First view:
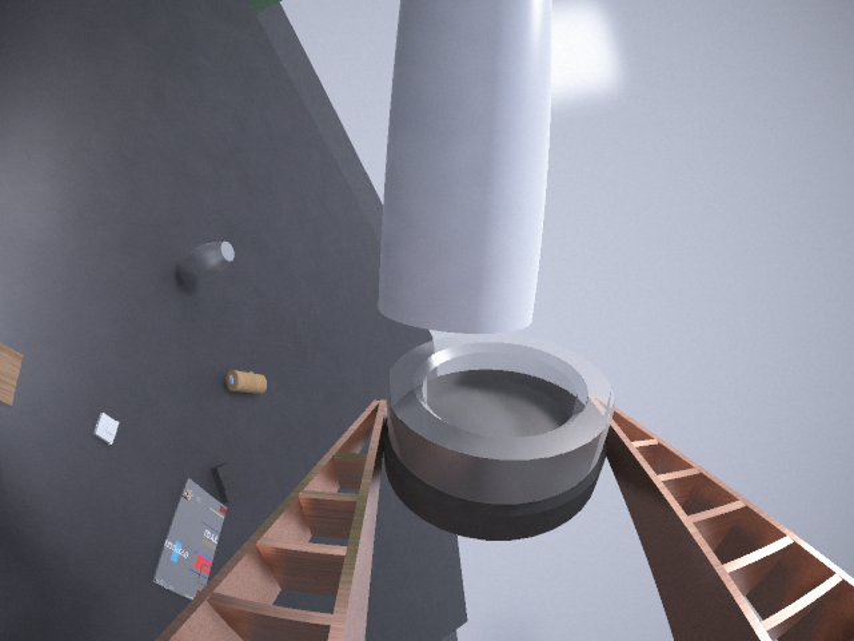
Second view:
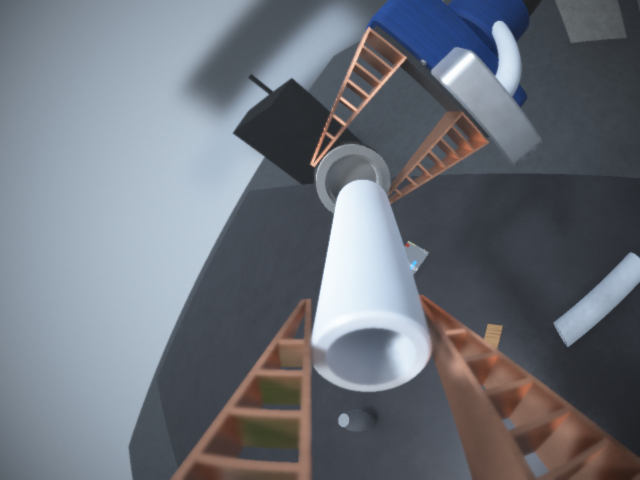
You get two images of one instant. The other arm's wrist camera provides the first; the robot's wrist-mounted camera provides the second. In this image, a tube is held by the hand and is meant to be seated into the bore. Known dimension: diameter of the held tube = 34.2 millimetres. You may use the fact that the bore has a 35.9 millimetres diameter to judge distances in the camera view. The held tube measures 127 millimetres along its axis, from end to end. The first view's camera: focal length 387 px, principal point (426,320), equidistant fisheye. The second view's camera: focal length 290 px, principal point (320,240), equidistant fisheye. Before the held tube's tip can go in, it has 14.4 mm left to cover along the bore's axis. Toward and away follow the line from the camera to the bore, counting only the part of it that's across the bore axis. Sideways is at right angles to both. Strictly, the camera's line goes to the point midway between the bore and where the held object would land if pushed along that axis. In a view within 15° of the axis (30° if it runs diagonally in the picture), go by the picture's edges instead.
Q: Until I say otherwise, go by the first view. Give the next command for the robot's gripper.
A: Swing the tube's back end 3° left and 8° towards the camera, pivoting on its tip. Shift the tube 11.4 mm right and 5.1 mm towards the camera. Then guide it straight in.
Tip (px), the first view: (455,310)
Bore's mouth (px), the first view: (501,380)
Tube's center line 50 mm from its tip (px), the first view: (471,87)
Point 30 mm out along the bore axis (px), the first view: (512,248)
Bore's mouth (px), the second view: (354,182)
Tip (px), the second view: (362,205)
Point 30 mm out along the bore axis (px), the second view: (360,193)
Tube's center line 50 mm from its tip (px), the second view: (365,238)
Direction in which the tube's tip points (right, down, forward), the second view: [0.11, -0.44, 0.89]
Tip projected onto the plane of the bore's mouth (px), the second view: (359,199)
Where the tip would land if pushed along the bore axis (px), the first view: (453,366)
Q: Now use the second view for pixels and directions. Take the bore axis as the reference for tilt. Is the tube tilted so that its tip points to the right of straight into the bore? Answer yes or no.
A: yes
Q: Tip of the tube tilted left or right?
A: Right
